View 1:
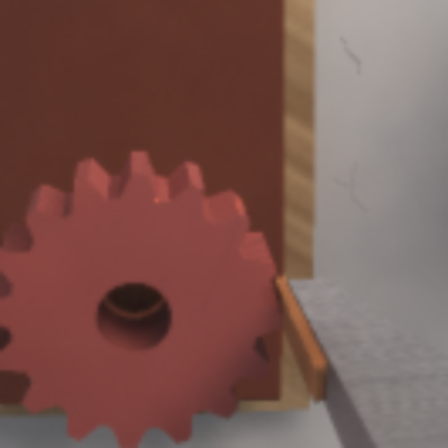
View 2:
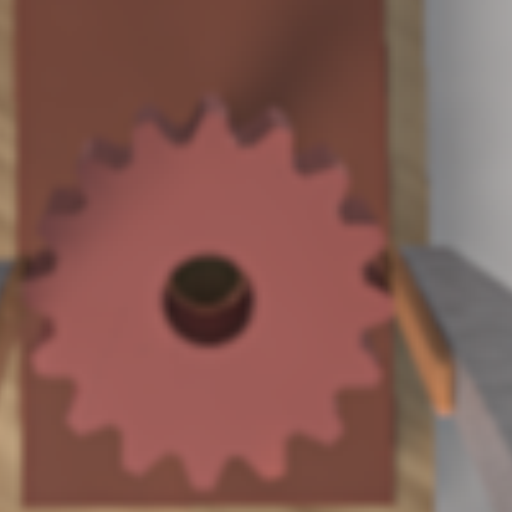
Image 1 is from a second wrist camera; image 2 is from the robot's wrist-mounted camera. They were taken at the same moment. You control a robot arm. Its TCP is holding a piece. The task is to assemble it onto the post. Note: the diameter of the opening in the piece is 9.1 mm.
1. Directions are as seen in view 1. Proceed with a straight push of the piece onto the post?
Yes. It's lined up and straight, so slide it straight on.
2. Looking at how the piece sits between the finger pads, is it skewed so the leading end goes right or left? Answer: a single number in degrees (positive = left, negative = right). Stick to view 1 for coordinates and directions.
0
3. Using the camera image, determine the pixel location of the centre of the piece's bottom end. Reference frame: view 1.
(133, 285)
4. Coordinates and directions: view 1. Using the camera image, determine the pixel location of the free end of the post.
(134, 283)
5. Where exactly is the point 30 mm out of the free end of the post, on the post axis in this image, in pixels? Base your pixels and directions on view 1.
(137, 371)
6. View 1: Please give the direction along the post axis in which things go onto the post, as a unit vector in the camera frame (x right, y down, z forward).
[0.02, -0.05, 1.00]
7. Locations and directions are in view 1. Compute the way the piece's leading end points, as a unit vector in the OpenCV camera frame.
[0.03, -0.05, 1.00]
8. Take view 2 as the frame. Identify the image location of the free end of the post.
(205, 267)
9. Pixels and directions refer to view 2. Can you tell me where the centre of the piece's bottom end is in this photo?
(206, 266)
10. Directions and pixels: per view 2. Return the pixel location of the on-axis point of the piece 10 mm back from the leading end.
(207, 293)
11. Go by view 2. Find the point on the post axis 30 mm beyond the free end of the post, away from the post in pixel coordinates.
(208, 364)
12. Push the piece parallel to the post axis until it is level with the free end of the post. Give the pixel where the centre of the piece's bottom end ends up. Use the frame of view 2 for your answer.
(206, 265)
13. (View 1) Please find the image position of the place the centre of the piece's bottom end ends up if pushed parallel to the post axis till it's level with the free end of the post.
(133, 284)
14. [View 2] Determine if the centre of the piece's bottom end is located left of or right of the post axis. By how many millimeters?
0 mm
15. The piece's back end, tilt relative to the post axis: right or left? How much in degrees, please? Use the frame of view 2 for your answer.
0°
